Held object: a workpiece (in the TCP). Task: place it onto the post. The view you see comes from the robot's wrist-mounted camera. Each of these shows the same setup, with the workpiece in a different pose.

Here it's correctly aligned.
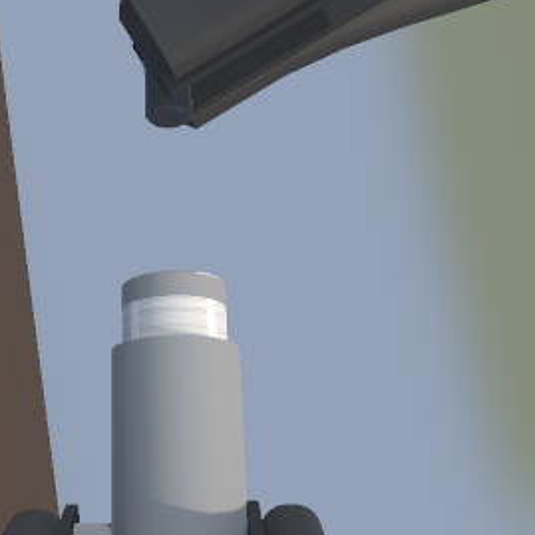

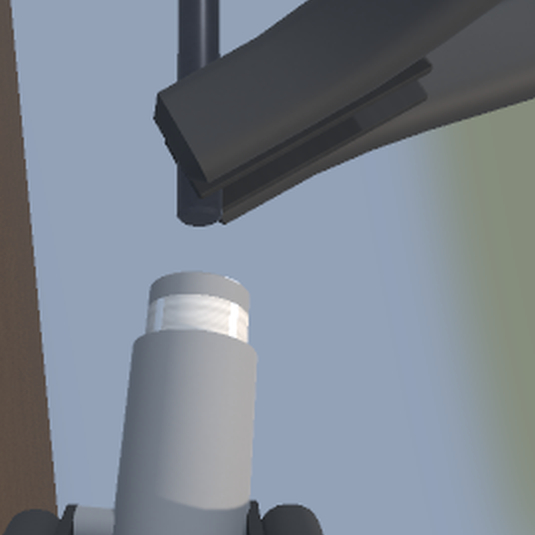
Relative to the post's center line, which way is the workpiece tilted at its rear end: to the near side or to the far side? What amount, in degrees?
5.4° to the near side
